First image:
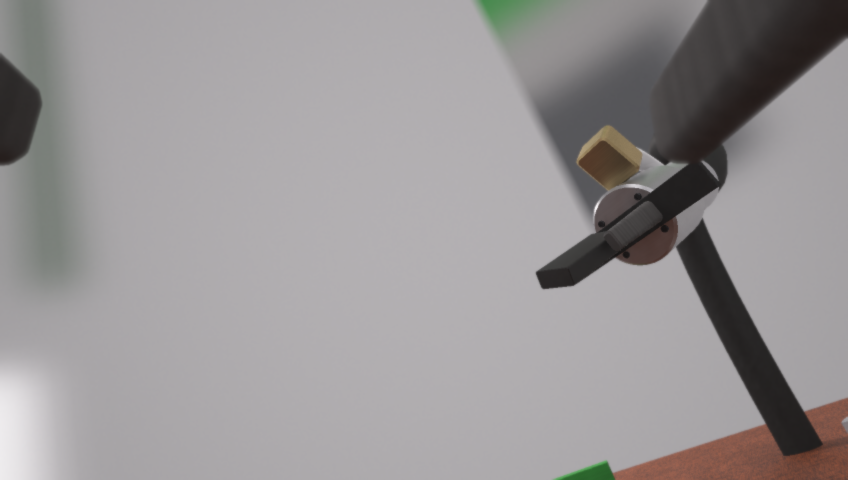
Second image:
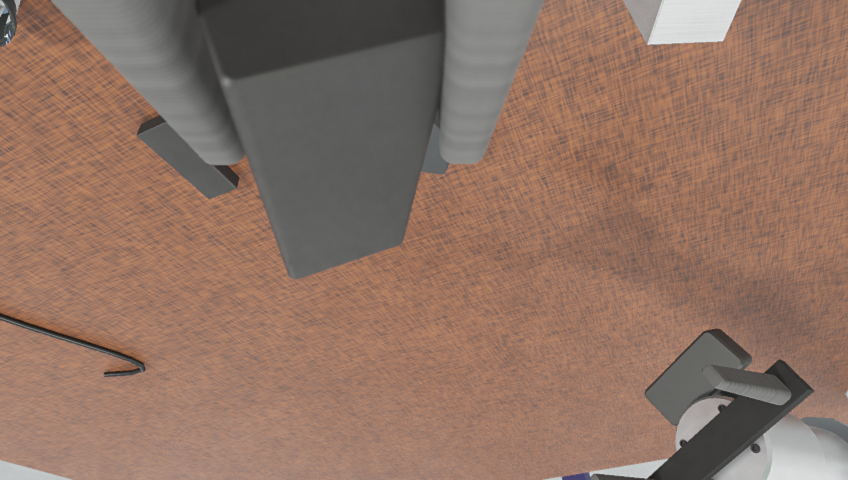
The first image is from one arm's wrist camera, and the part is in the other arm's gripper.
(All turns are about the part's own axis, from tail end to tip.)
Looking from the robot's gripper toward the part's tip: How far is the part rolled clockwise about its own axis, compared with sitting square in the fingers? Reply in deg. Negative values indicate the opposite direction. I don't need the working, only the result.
-22

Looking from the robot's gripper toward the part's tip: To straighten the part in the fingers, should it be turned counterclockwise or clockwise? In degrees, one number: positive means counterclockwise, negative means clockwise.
-22

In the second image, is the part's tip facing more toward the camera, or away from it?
away
